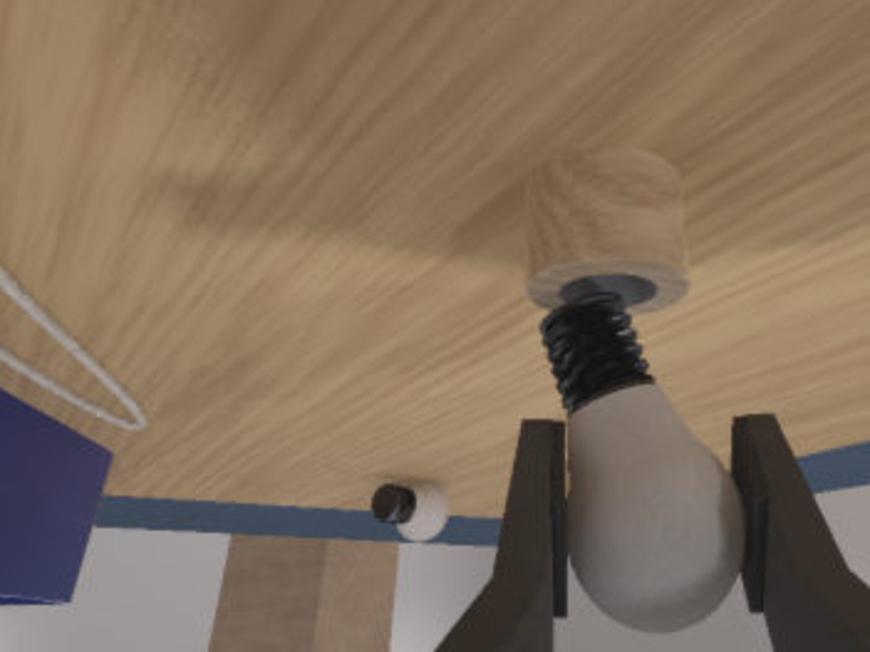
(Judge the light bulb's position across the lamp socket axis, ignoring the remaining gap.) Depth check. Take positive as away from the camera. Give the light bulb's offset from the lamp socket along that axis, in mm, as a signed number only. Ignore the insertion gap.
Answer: +2.6
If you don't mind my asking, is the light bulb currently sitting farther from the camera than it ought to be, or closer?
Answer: farther
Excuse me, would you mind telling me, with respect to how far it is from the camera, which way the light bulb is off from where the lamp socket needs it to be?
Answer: Too far from the camera
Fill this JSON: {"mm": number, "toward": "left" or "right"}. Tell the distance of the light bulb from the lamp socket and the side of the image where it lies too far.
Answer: {"mm": 4.1, "toward": "left"}
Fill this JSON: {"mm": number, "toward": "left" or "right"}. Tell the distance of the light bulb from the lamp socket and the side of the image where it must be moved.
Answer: {"mm": 4.1, "toward": "right"}
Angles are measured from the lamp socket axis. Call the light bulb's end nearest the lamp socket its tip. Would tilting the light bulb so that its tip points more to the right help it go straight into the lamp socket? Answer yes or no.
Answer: yes
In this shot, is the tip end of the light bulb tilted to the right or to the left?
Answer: It's tilted to the left.
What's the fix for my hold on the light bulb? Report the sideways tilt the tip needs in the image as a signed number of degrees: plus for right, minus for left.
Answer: 17°
